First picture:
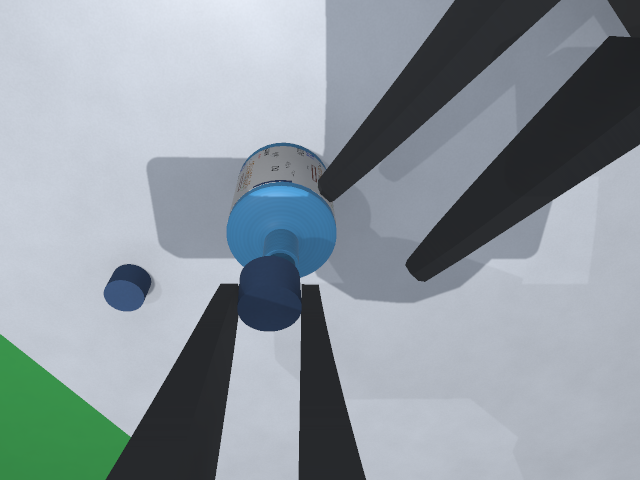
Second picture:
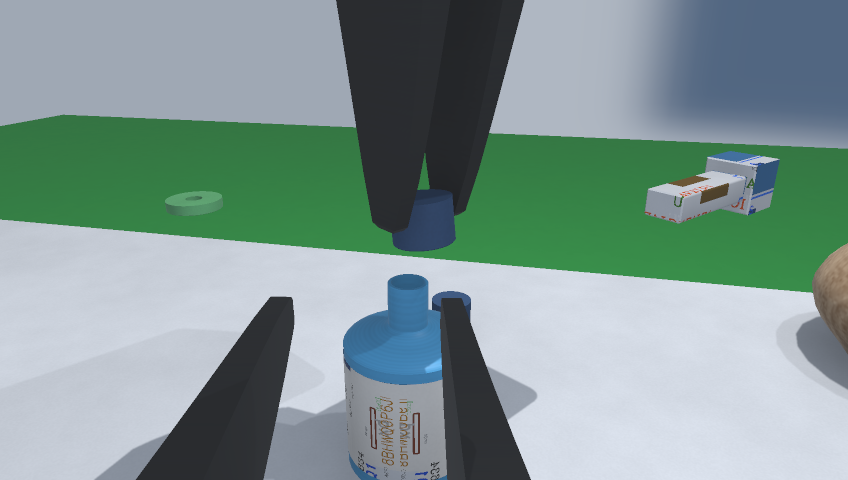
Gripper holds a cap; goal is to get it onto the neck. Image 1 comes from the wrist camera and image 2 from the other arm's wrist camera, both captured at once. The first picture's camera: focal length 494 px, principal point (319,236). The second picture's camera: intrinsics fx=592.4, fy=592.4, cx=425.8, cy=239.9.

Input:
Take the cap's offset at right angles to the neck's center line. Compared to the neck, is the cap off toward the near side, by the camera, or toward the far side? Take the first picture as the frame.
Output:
Toward the near side, 3.9 mm.
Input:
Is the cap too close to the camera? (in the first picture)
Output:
Yes.
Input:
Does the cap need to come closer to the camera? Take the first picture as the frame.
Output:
No.
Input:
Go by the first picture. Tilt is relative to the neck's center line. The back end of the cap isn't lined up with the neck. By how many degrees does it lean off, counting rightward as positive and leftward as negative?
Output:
+2.6°
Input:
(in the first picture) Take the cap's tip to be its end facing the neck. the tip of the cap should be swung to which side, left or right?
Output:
right
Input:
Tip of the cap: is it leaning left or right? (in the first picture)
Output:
Left.
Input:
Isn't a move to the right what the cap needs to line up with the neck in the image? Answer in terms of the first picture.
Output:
Yes
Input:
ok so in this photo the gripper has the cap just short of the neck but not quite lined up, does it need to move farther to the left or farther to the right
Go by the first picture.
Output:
farther to the right
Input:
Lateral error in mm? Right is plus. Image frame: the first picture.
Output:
-2.8 mm
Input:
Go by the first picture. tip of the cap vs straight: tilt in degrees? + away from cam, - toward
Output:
-5.3°
